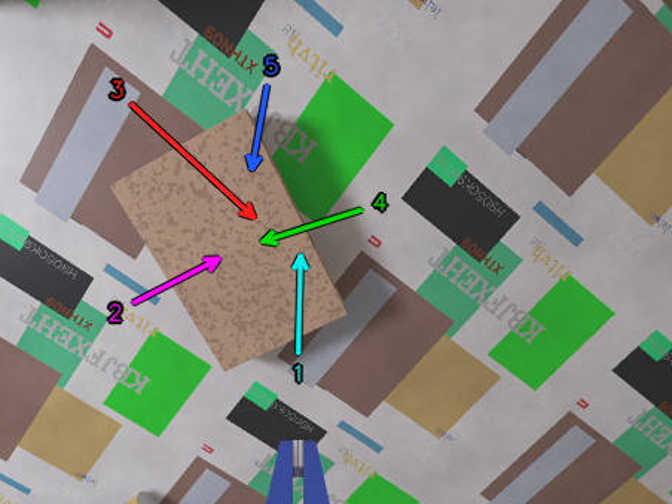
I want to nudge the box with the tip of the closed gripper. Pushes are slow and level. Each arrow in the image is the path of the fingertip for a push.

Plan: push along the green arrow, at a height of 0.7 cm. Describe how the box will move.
It slides along with almost no turn.
